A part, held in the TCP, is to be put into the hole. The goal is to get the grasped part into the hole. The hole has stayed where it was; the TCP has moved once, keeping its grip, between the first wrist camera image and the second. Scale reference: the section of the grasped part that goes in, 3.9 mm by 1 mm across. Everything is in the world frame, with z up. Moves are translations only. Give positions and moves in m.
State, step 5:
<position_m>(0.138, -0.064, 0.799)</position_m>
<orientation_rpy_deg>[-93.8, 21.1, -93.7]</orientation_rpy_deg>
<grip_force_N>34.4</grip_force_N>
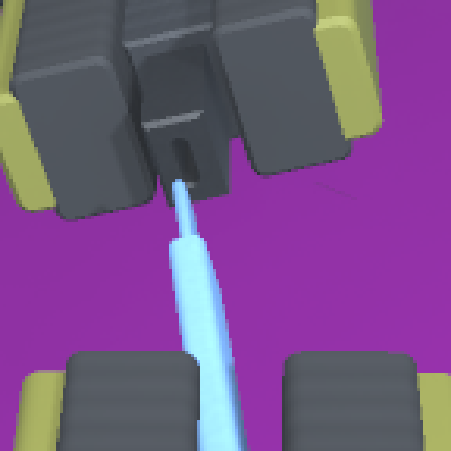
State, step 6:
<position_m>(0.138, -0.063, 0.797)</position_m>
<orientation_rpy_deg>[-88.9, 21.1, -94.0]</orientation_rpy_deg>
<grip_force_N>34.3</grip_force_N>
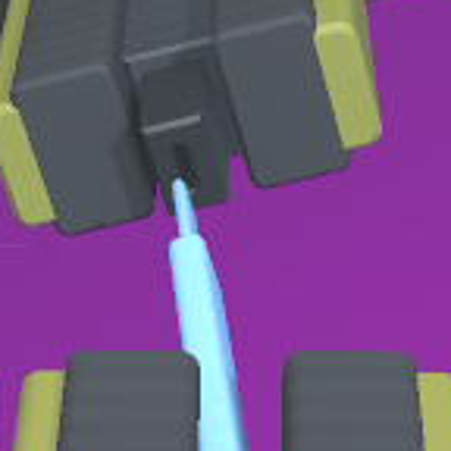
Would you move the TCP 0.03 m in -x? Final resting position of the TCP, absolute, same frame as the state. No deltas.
(0.108, -0.063, 0.797)
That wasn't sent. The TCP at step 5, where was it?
(0.138, -0.064, 0.799)
